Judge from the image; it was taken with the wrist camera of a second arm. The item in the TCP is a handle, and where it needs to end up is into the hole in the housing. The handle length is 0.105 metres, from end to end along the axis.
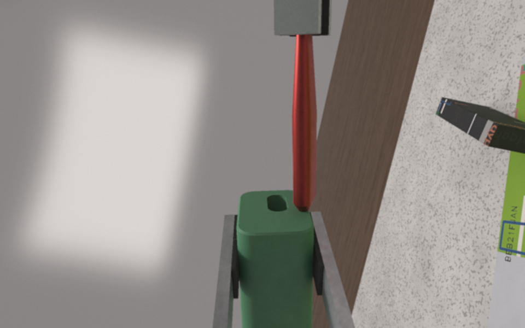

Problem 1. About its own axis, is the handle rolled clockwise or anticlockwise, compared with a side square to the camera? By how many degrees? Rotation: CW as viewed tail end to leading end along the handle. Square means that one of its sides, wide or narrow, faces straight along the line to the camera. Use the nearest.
Clockwise, 14°
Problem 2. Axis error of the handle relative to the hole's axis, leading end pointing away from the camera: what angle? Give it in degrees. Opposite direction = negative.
1
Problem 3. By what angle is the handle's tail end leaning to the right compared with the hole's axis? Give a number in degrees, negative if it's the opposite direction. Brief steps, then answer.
Leading end at (305, 206)
50 mm back along its center line: (304, 85)
If it were straight, that would be at (306, 85)
The difference has a component of 1.7 px to the left
At about 2.68 px/mm, that's 1.7 / 2.68 = 0.6 mm
Its tail end leans asin(0.6 / 50) = 1° that way, so its leading end points to the right
Final answer: -1
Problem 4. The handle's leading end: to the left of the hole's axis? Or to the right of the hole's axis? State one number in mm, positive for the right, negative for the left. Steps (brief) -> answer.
Leading end at (305, 206), hole at (277, 202)
Gap along the axis ≈ 0.2 mm
Pushed straight in, it lands at (305, 207)
Its miss has a component of 28.0 px to the right
Scale that way ≈ 2.36 px/mm
Offset = 28.0 / 2.36 = 11.9 mm
Final answer: 11.9
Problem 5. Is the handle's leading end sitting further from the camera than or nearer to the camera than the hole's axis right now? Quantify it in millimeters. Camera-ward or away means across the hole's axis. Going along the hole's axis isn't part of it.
Nearer, 4.8 mm
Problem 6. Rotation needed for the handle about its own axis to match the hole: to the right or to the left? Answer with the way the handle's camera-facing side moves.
Right
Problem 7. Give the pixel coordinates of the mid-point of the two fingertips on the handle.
(304, 35)
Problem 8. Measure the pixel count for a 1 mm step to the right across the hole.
2.3
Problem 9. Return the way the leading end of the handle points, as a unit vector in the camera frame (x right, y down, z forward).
[0.04, 0.95, 0.31]
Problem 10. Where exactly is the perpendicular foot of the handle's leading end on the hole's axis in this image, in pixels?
(277, 202)
